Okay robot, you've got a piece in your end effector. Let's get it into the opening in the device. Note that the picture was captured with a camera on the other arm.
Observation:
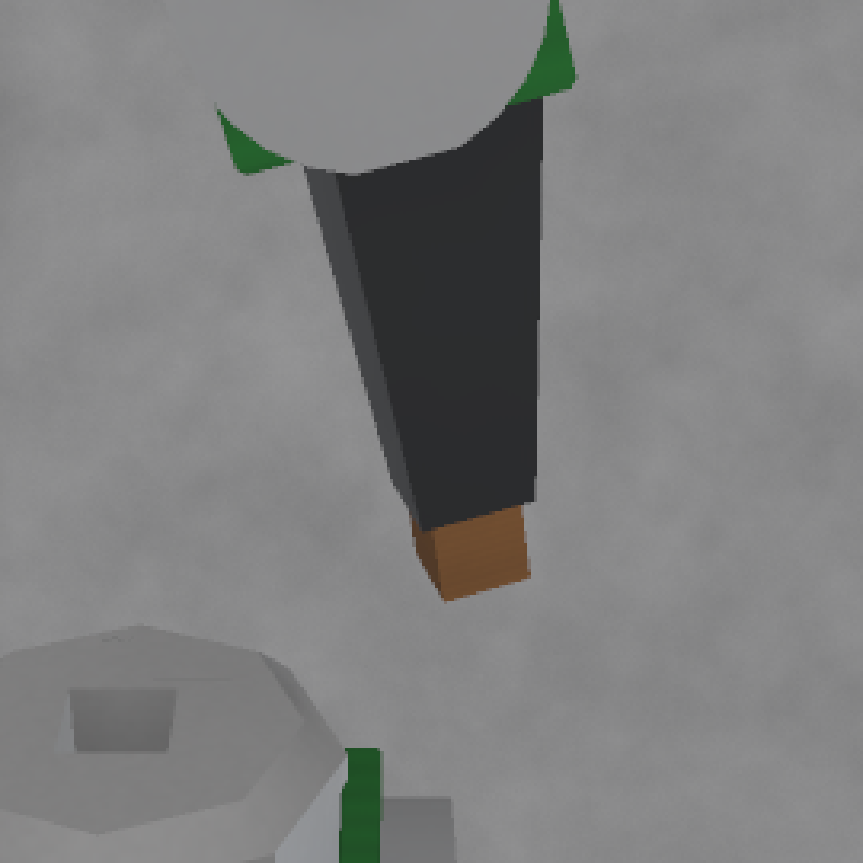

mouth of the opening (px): (117, 720)
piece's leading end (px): (472, 568)
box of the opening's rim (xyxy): [53, 689, 178, 753]
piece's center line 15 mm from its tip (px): (442, 348)
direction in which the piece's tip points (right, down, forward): [0.15, 0.83, 0.54]
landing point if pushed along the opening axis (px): (472, 576)

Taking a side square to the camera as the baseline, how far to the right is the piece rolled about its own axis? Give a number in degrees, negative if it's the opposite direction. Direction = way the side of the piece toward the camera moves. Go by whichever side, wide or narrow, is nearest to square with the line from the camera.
14

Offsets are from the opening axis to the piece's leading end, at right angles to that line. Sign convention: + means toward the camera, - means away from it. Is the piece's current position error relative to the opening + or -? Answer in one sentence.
The error is -.

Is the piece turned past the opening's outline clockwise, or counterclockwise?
counterclockwise

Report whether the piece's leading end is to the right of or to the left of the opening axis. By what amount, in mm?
20 mm right

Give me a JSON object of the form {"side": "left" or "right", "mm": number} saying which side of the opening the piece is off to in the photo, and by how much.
{"side": "right", "mm": 20}

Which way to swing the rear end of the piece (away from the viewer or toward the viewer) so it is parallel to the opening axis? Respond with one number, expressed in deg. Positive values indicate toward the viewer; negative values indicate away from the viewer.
-4

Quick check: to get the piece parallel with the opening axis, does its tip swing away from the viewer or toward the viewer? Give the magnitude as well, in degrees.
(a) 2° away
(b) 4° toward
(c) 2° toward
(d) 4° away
b

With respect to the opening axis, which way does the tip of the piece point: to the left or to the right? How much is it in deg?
8° right
